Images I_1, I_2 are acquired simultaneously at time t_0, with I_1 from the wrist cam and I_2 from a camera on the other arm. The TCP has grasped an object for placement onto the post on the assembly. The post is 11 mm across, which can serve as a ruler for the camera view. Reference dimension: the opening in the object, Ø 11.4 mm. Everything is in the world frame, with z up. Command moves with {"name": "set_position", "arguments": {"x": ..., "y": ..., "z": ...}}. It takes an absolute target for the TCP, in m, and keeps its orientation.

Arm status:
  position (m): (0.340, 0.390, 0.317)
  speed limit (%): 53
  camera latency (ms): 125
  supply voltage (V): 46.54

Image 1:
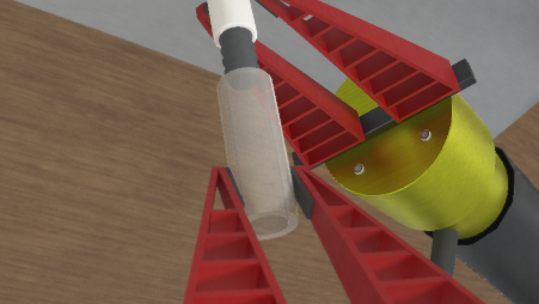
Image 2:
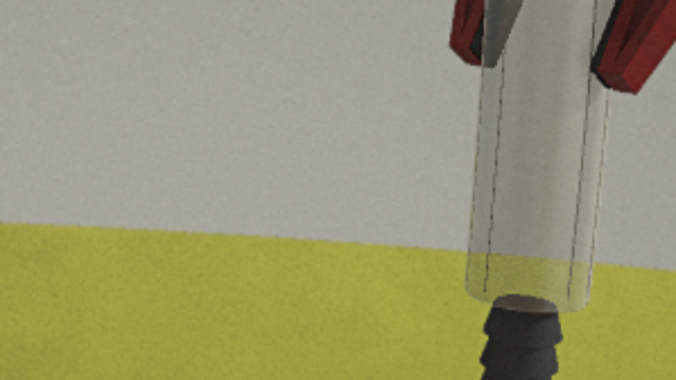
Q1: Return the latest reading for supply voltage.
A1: 46.54 V
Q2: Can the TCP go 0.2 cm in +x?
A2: {"name": "set_position", "arguments": {"x": 0.342, "y": 0.390, "z": 0.317}}
